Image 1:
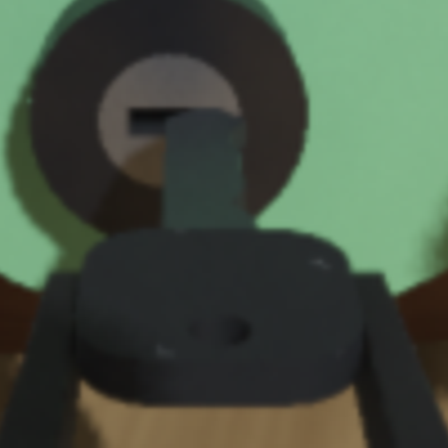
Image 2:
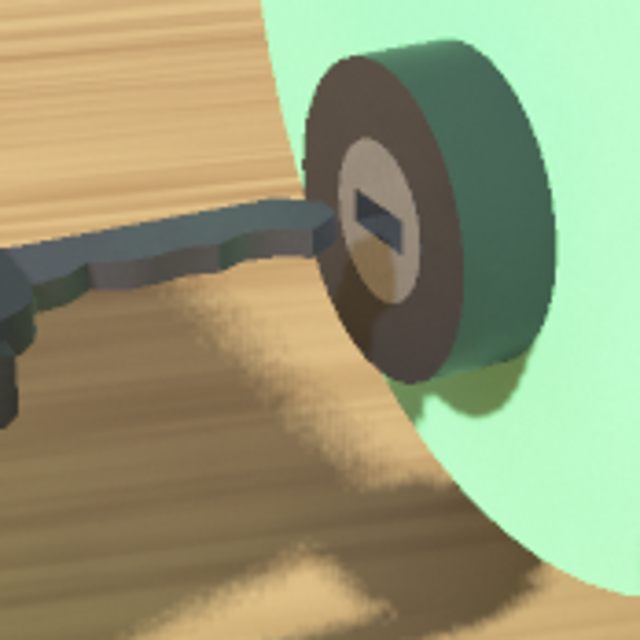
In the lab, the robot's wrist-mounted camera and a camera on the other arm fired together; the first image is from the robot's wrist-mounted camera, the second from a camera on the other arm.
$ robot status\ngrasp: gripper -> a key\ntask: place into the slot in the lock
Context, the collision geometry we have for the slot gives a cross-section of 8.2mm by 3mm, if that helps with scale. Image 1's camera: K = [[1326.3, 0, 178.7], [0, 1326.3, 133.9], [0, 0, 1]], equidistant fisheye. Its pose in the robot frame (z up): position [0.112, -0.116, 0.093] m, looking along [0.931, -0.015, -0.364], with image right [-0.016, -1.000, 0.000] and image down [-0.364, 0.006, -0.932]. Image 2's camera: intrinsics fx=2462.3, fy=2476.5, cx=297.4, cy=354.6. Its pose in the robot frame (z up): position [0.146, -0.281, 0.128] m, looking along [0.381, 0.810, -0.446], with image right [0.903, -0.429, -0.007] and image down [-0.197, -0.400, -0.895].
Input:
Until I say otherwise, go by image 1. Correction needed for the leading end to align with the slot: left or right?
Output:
left
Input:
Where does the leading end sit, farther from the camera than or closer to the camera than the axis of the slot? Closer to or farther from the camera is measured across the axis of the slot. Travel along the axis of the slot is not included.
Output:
closer
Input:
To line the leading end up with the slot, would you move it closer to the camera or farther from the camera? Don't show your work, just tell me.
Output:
farther
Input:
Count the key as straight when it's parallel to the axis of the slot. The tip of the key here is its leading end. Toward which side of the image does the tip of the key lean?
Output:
Right
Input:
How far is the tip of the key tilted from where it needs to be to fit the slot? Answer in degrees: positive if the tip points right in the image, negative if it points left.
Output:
+3°
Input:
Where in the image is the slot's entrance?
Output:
(169, 122)
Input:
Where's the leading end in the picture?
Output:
(207, 120)
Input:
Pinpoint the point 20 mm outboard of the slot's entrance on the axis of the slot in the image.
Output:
(180, 208)
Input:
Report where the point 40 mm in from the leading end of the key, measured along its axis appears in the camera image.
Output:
(219, 344)
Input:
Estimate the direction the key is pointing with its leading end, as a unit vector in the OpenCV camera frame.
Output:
[0.00, -0.37, 0.93]
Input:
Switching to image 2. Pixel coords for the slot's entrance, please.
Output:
(378, 221)
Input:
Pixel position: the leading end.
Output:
(330, 221)
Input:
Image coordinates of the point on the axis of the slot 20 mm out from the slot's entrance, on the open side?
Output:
(155, 269)
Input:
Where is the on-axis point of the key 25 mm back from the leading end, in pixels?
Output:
(30, 279)
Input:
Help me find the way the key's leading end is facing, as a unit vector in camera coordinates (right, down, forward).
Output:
[0.91, -0.19, 0.37]
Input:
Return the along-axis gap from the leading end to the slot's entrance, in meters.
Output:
0.006 m
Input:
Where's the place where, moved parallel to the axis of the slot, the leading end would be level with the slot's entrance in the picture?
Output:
(398, 207)
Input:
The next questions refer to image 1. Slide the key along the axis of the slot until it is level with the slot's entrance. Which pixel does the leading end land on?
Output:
(202, 97)
